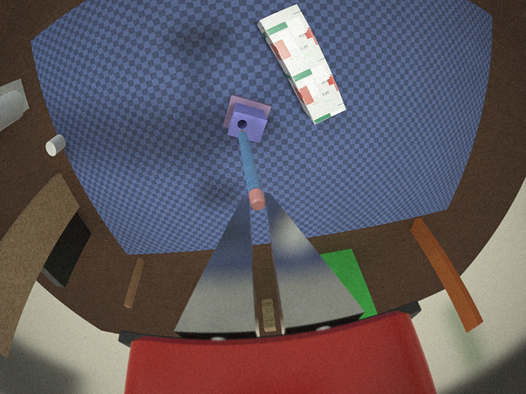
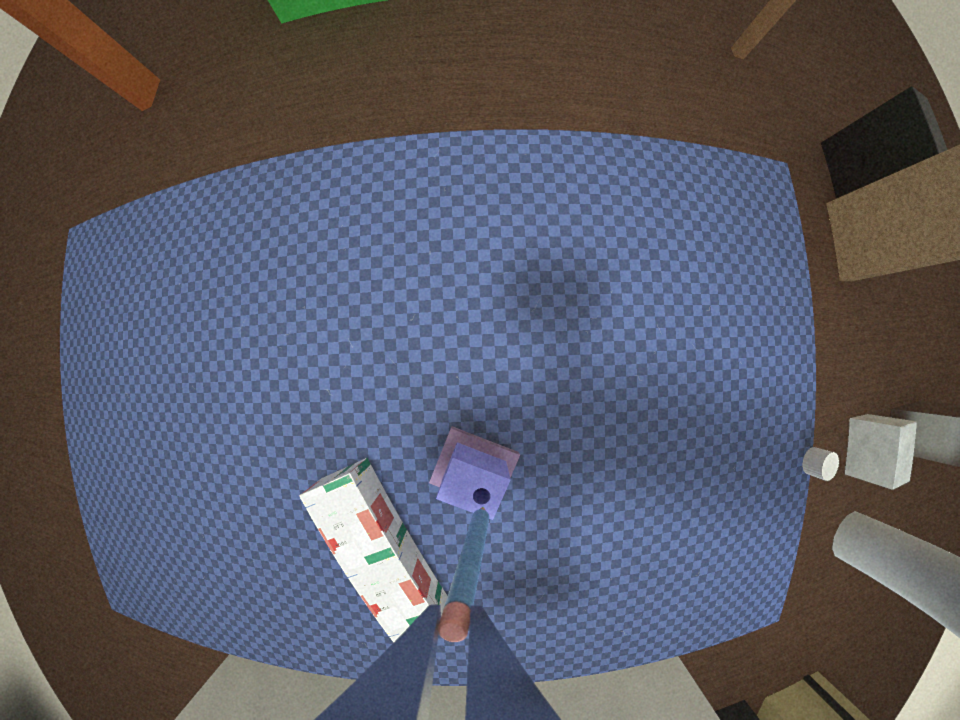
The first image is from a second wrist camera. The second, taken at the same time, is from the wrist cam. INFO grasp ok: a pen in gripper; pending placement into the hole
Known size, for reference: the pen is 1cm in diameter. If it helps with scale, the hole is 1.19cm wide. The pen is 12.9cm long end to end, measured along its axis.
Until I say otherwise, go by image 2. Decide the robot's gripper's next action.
Swing the pen's tail end 5° right and 2° away from the camera, pivoting on its leading end. Move the pen 0.9 mm left. Then slide it straight in.

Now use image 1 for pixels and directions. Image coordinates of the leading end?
[241, 129]

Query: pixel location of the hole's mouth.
[242, 124]

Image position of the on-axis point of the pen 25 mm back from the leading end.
[243, 138]

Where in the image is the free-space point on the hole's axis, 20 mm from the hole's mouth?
[242, 130]

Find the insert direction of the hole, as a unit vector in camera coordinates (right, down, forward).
[-0.08, -0.61, 0.79]

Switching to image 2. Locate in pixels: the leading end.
[483, 507]

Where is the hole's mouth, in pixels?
[481, 496]

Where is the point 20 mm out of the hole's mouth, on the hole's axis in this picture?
[481, 507]

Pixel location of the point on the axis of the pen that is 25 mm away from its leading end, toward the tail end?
[479, 521]

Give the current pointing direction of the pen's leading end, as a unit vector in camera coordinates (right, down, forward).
[0.08, 0.03, 1.00]

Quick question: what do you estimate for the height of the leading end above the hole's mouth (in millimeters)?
19.9 mm

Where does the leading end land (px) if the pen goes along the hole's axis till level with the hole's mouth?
[482, 496]

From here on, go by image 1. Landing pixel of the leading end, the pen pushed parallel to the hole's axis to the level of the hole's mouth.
[241, 124]

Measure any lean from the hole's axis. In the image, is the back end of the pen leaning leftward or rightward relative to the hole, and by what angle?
Rightward, 5°

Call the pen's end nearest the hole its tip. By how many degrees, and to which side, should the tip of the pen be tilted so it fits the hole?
5° to the right
